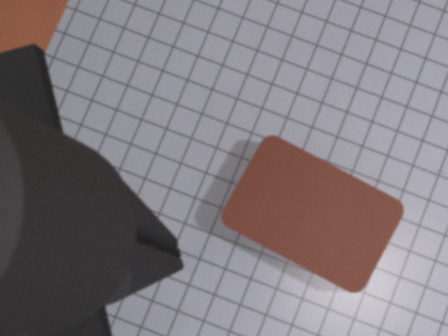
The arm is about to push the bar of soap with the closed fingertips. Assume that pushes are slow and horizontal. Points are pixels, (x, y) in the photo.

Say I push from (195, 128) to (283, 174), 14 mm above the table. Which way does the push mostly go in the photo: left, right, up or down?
right

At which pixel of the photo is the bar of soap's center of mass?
(314, 216)

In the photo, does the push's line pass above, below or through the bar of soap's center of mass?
Above it

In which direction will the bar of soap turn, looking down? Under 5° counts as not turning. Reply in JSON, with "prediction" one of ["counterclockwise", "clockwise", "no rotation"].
{"prediction": "clockwise"}
